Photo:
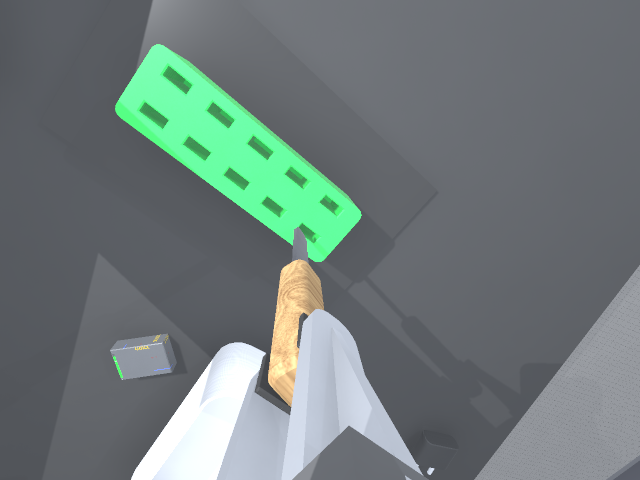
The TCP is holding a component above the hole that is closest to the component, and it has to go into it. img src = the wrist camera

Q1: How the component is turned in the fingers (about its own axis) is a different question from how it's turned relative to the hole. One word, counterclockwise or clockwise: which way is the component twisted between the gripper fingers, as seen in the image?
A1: clockwise
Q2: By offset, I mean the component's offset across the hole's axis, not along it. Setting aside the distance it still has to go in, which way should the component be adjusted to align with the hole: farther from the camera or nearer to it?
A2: Farther
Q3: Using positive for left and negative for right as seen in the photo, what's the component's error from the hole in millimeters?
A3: +4.4 mm
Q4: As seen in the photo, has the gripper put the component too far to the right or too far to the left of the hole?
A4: It has put it too far to the left.
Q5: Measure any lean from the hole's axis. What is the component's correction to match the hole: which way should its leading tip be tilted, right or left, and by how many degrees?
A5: Left, 2 degrees
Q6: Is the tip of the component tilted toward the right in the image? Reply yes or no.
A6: yes
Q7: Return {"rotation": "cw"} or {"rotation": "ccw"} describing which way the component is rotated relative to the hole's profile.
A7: {"rotation": "cw"}
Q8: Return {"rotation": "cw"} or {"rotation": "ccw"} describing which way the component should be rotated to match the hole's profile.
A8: {"rotation": "ccw"}
